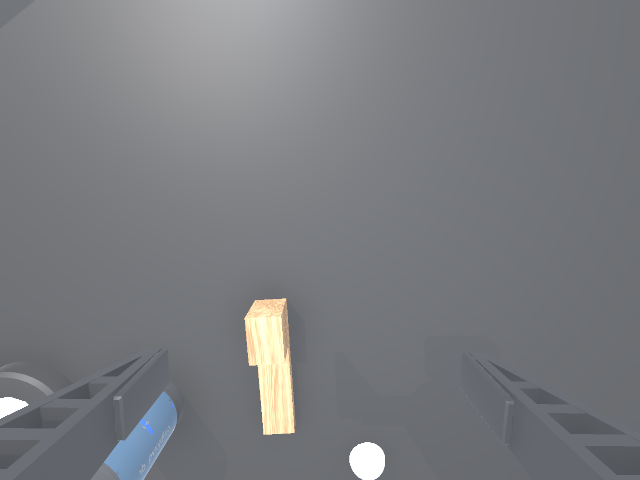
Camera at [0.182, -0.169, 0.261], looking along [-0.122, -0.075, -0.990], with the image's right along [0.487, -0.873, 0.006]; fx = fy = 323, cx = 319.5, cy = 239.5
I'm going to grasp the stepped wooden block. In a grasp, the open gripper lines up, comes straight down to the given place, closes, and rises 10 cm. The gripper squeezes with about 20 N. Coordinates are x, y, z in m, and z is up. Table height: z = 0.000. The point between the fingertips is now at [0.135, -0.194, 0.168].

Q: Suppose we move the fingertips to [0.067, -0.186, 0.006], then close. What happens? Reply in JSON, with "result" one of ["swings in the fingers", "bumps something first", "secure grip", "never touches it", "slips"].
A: {"result": "secure grip"}

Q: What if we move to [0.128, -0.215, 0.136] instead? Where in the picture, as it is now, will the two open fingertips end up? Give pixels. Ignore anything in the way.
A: [244, 362] and [462, 365]

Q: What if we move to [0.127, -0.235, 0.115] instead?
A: [289, 359] and [475, 361]

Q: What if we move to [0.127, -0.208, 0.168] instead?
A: [197, 406] and [482, 409]
